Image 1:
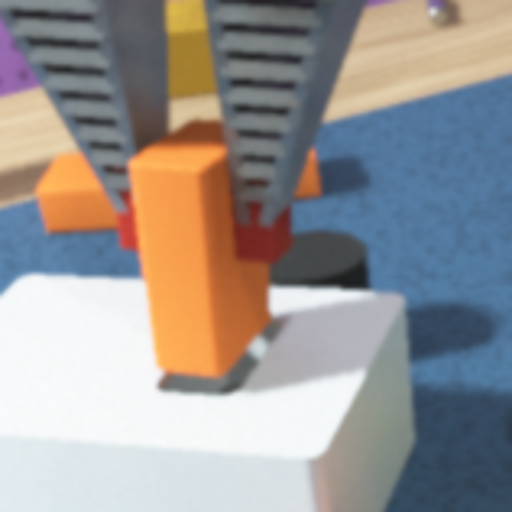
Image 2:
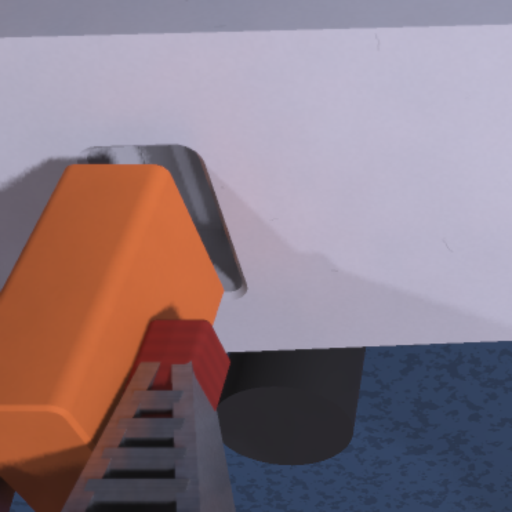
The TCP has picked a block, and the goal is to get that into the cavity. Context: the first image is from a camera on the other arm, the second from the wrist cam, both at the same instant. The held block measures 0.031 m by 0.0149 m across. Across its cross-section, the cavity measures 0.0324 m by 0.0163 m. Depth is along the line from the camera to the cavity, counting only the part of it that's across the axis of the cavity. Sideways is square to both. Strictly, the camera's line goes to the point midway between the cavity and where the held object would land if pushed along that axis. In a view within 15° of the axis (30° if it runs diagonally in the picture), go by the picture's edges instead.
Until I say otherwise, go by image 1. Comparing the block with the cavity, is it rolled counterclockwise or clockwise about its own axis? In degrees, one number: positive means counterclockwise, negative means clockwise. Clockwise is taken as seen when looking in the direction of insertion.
0
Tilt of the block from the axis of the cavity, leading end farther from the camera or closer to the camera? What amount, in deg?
Closer, 3°
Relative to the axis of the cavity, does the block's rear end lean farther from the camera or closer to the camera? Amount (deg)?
Farther, 3°
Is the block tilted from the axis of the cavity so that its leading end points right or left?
Left
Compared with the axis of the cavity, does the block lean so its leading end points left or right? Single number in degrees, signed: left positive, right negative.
5
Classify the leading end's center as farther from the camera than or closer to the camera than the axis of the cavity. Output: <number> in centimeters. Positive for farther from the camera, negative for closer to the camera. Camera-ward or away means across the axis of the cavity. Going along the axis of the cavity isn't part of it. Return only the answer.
-0.31
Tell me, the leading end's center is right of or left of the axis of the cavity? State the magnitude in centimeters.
Left, 0.08 cm
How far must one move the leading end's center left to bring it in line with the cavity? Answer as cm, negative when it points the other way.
-0.08
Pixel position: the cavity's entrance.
[221, 353]
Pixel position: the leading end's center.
[215, 343]
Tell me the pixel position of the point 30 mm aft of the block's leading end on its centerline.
[201, 191]
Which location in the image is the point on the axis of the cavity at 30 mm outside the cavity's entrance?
[195, 209]
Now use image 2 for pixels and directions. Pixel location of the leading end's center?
[151, 232]
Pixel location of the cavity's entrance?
[168, 229]
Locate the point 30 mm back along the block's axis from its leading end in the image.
[78, 408]
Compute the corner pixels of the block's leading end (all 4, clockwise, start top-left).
[66, 164], [164, 164], [224, 291], [139, 291]
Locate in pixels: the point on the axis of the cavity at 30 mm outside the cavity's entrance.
[106, 386]
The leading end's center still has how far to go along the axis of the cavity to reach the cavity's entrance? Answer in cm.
0.39 cm
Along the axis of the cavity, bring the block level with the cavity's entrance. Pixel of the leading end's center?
[158, 214]
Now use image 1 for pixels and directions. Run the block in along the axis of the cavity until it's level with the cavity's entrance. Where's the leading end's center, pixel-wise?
[218, 361]
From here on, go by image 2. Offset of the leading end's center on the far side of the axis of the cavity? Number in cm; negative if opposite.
-0.25
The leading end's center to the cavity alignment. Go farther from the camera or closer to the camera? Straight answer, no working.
Farther
